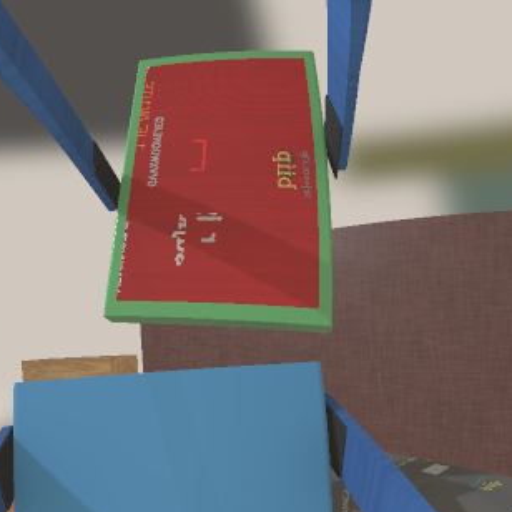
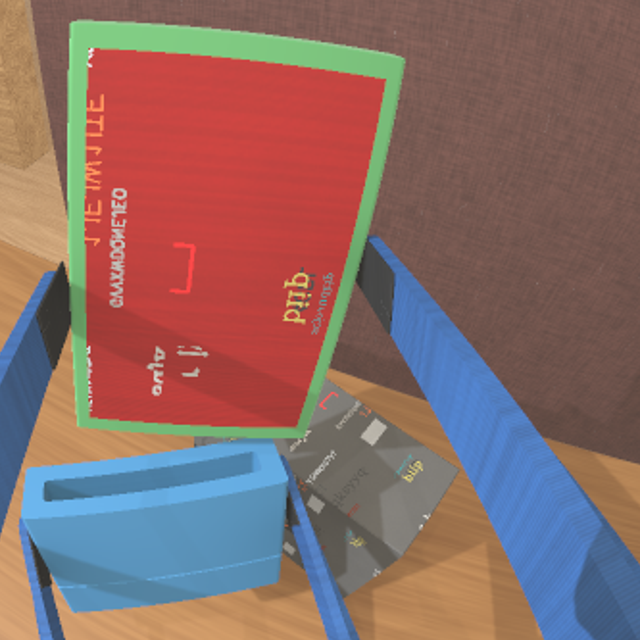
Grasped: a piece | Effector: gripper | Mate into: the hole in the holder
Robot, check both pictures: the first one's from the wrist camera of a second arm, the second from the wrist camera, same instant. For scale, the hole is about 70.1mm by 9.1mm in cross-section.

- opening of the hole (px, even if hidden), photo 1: [166, 380]
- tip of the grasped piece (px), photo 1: [214, 323]
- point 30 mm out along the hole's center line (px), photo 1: [160, 283]
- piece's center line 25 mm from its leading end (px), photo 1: [220, 246]
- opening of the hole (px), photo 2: [151, 479]
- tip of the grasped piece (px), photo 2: [192, 426]
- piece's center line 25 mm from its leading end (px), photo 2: [201, 365]
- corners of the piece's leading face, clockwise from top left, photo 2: [80, 407], [300, 419], [305, 438], [76, 427]
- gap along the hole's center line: 17 mm
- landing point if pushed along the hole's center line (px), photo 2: [196, 463]
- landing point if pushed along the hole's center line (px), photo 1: [219, 380]
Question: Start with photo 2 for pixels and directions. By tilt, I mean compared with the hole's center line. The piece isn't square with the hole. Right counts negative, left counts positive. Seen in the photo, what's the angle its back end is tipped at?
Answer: -9°
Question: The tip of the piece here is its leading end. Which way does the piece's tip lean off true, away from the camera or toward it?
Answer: Away
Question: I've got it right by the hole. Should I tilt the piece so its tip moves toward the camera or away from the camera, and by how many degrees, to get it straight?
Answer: Tip toward the camera, 6°
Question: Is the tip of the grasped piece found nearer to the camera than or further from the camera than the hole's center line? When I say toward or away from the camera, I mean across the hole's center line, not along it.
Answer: further
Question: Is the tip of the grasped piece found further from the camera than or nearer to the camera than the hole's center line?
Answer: further
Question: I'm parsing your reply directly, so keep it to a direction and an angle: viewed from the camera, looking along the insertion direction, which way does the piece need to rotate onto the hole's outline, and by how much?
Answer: counterclockwise 8°
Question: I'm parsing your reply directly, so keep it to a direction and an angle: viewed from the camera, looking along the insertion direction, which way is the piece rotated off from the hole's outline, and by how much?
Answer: clockwise 8°
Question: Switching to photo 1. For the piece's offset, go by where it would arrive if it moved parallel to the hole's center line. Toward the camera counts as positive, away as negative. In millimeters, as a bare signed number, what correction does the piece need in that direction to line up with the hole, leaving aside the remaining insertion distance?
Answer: 3
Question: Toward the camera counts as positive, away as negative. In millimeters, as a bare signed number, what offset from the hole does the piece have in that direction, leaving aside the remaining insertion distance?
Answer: -3
